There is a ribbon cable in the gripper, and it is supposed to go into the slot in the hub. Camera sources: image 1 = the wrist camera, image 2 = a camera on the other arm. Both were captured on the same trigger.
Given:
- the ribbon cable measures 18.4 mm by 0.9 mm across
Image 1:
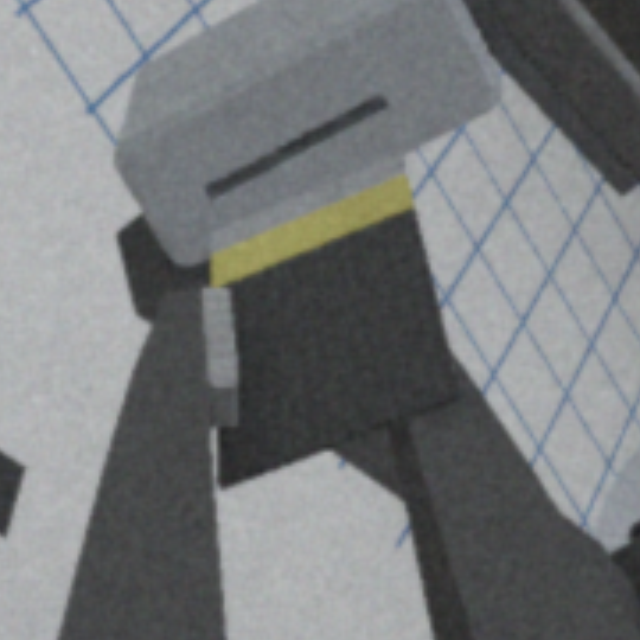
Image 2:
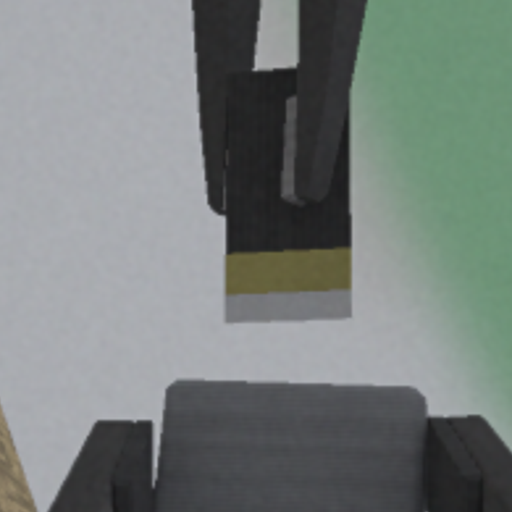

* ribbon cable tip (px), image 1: (306, 197)
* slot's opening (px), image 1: (294, 149)
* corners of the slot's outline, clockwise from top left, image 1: (203, 189), (381, 94), (388, 107), (210, 202)
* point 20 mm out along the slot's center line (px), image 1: (298, 215)
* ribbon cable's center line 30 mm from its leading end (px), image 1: (330, 381)
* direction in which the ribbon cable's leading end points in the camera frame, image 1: [0.02, -0.53, 0.84]
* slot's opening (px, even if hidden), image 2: (284, 391)
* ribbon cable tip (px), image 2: (287, 321)
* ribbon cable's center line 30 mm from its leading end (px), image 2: (287, 119)
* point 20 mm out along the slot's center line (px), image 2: (294, 258)
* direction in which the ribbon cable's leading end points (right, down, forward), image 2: [-0.01, 0.97, -0.22]
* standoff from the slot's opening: 9.7 mm
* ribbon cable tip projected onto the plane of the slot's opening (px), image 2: (282, 387)
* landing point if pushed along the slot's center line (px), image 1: (303, 166)

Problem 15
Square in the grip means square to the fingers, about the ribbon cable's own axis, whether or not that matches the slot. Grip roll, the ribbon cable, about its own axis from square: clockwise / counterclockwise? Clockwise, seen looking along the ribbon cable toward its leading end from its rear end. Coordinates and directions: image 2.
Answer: counterclockwise

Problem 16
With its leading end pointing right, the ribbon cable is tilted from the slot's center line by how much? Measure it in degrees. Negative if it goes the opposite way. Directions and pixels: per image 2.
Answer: +4

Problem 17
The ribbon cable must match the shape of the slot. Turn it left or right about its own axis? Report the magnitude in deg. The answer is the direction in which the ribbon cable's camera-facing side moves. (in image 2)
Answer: right, 4°

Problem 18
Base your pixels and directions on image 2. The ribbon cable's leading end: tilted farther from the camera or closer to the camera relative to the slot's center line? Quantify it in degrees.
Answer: farther, 9°

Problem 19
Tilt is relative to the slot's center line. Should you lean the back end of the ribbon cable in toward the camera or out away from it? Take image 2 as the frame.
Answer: away

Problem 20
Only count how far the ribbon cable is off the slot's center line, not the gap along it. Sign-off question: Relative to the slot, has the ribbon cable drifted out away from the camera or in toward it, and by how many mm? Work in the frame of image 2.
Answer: In toward the camera, 1.9 mm

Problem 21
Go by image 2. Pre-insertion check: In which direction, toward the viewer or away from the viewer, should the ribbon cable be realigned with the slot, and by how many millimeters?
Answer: Away from the viewer, 1.9 mm
